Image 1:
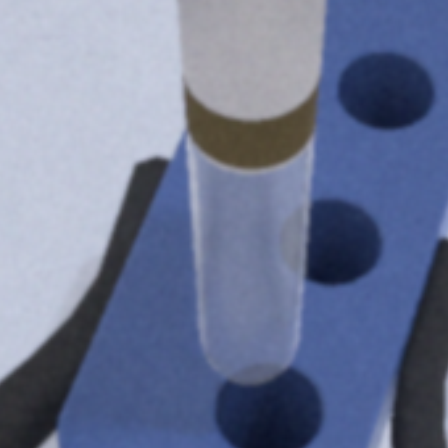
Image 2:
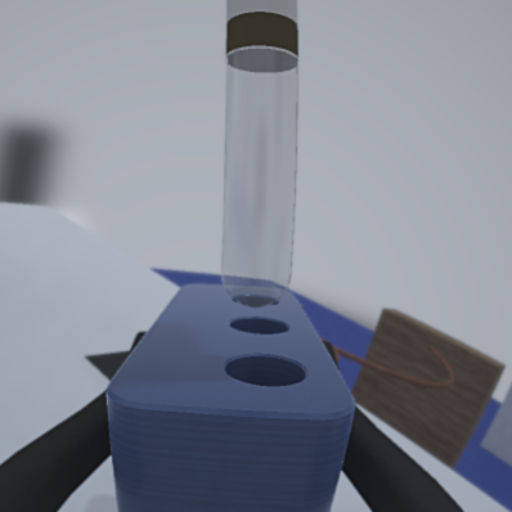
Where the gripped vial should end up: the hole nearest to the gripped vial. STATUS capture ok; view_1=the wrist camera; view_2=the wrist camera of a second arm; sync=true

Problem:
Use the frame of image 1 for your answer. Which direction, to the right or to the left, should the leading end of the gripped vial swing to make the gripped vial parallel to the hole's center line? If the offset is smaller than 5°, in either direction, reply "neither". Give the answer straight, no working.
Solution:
neither
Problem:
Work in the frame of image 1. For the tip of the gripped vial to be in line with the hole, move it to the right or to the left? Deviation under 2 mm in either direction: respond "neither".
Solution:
right
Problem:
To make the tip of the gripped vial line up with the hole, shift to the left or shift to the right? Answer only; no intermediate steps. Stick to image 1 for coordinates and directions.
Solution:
right
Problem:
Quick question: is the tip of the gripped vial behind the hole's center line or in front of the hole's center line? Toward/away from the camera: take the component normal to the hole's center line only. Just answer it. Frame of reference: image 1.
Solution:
behind
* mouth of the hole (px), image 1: (268, 408)
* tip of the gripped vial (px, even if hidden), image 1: (249, 359)
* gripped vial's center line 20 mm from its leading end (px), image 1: (250, 249)
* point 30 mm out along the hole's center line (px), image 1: (276, 257)
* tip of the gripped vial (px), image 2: (254, 306)
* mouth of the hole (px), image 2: (265, 368)
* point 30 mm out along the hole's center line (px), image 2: (278, 174)
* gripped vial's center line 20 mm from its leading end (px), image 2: (260, 173)
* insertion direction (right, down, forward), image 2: [-0.03, 0.95, 0.32]
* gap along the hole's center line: 10.0 mm
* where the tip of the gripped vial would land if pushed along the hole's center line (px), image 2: (250, 367)
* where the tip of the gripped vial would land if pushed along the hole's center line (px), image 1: (248, 402)
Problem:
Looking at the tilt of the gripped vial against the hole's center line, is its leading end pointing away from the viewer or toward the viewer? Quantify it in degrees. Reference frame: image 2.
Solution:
0°
